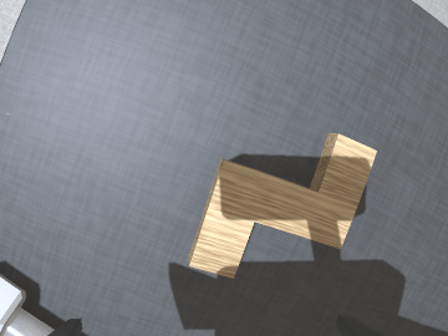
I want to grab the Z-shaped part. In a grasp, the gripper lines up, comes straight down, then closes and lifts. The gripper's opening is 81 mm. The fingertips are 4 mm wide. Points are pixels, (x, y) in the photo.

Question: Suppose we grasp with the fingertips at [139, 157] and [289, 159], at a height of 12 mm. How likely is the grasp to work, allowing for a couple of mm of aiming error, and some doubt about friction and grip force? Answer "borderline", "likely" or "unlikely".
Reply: unlikely
